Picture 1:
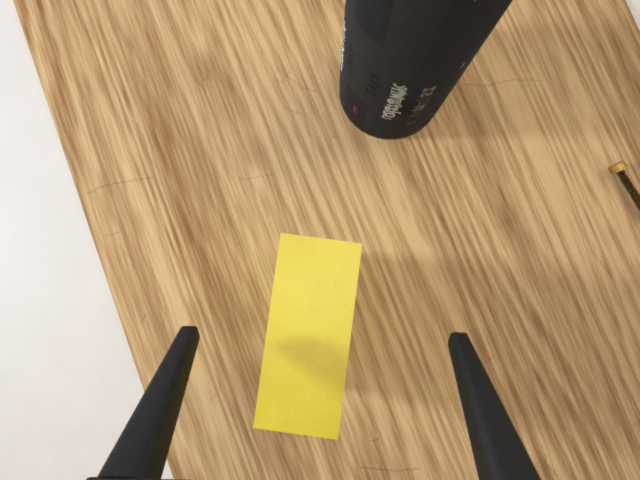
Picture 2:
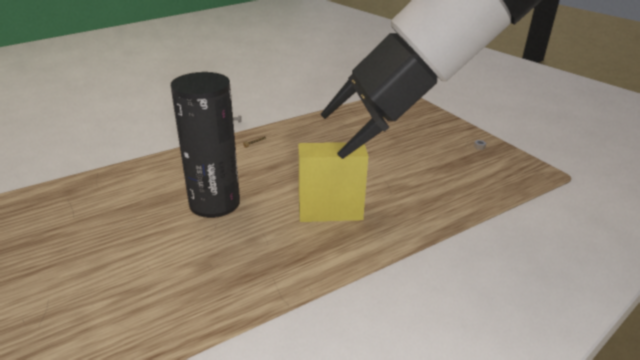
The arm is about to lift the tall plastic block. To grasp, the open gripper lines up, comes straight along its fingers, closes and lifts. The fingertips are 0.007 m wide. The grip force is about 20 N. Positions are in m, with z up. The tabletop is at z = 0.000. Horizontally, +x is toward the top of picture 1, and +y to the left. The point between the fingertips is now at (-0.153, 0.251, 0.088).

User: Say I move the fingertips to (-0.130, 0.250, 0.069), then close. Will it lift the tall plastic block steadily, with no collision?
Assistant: Yes.

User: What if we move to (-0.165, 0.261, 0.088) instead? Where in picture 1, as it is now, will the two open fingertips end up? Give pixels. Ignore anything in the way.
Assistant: (163, 373) and (414, 380)

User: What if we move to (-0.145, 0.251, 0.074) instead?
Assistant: (211, 303) and (436, 308)

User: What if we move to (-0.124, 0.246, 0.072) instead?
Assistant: (227, 241) and (447, 245)

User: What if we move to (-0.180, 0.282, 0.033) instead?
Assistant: (160, 382) and (338, 386)
